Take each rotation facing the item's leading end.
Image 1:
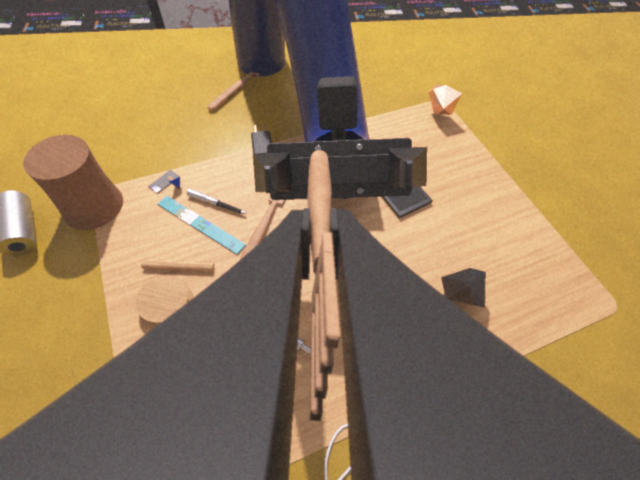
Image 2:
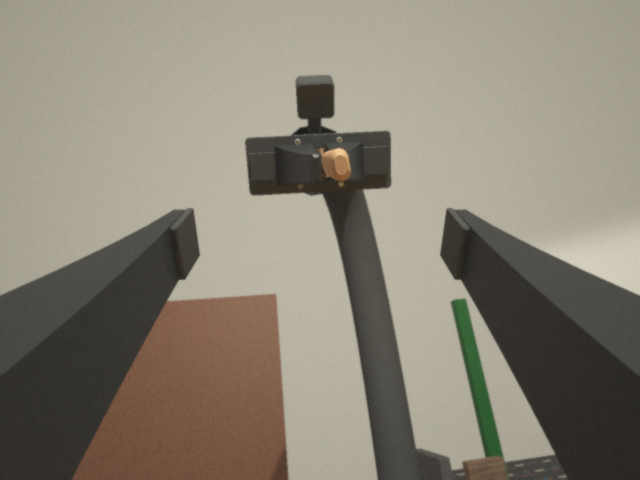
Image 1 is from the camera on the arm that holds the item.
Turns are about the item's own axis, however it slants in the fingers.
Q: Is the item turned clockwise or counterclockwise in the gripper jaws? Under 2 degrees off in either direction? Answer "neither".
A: counterclockwise
